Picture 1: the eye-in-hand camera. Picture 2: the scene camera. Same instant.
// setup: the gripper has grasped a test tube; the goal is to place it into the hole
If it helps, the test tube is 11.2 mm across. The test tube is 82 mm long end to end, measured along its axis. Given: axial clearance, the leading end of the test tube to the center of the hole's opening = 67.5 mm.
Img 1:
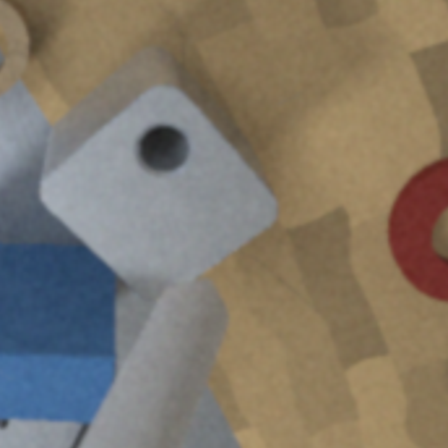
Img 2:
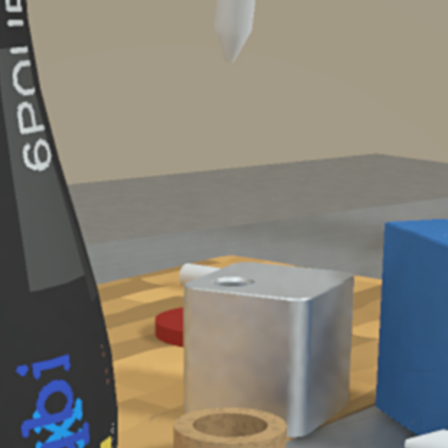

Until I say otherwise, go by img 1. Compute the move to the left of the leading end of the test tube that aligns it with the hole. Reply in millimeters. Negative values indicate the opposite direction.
+2.5
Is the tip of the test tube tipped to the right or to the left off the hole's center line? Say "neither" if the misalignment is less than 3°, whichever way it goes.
right
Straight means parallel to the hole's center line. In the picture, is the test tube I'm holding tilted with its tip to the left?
No
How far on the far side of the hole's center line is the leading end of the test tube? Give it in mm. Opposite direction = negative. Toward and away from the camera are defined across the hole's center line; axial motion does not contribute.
-0.4
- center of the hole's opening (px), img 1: (164, 150)
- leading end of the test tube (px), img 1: (205, 285)
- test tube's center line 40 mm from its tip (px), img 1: (138, 433)
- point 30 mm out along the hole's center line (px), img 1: (174, 199)
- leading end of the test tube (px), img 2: (229, 61)
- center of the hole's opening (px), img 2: (232, 281)
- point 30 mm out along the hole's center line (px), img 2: (233, 187)
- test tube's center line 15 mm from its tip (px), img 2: (234, 11)
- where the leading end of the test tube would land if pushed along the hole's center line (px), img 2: (227, 280)
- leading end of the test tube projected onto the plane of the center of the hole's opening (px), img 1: (175, 147)
